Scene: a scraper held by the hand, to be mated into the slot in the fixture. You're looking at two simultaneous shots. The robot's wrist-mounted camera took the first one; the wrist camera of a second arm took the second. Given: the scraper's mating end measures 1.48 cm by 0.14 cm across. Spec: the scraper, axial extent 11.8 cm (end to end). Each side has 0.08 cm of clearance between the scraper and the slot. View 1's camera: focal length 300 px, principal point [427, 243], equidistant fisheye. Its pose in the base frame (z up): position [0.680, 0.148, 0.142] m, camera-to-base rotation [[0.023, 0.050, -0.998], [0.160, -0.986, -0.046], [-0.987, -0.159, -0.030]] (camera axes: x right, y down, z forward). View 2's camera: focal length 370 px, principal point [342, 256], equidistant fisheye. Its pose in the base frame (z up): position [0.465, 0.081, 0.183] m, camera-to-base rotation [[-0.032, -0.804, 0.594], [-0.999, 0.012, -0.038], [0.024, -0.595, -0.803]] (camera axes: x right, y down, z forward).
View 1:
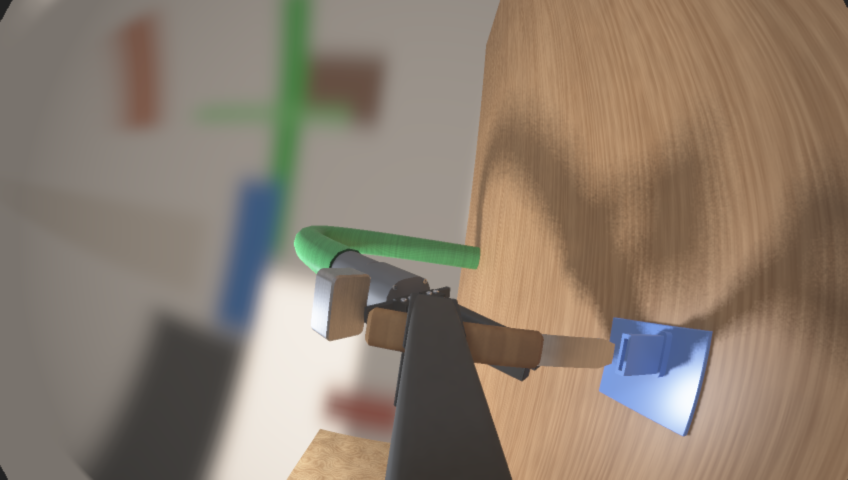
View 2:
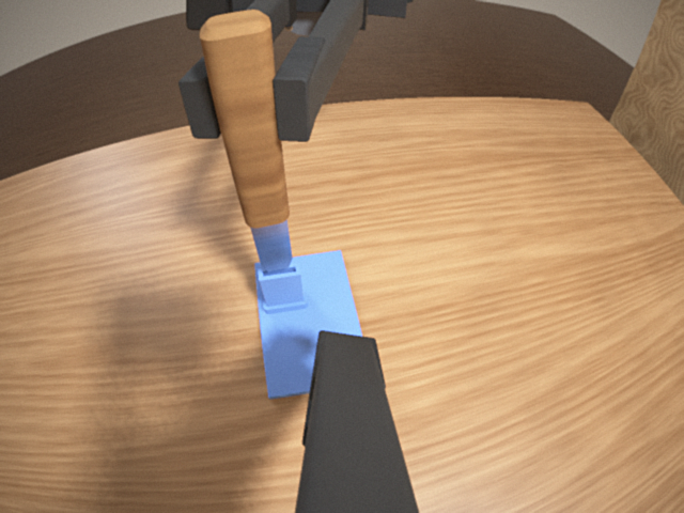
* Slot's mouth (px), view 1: [623, 354]
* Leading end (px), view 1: [613, 353]
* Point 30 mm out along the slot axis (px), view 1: [575, 354]
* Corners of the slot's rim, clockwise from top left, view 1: [624, 338], [628, 339], [621, 371], [618, 369]
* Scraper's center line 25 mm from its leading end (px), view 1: [570, 351]
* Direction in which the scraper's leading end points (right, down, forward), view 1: [0.99, 0.15, -0.06]
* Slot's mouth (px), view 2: [279, 271]
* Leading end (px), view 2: [278, 269]
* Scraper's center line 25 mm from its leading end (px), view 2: [271, 239]
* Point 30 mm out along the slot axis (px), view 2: [271, 231]
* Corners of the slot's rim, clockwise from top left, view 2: [262, 271], [295, 266], [296, 271], [262, 276]
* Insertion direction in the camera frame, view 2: [-0.02, 0.59, 0.80]
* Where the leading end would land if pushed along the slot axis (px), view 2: [279, 275]
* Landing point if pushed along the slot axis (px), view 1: [620, 353]
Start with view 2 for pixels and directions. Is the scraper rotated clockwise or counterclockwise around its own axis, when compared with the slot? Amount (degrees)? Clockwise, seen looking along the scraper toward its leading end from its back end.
4 deg counterclockwise
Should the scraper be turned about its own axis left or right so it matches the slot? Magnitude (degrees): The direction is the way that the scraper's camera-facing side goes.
4 deg left
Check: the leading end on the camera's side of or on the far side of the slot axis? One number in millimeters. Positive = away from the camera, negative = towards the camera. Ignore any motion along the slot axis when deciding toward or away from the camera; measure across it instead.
-2
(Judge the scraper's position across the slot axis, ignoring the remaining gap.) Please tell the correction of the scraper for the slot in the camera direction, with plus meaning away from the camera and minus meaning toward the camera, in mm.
+2 mm
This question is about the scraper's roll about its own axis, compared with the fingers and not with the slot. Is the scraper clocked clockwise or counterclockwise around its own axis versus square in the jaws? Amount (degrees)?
21 deg counterclockwise
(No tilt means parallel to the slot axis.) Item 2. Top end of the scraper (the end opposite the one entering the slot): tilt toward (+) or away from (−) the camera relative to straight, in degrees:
5°
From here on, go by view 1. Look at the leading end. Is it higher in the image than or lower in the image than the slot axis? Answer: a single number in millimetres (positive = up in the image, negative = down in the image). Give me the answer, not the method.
0
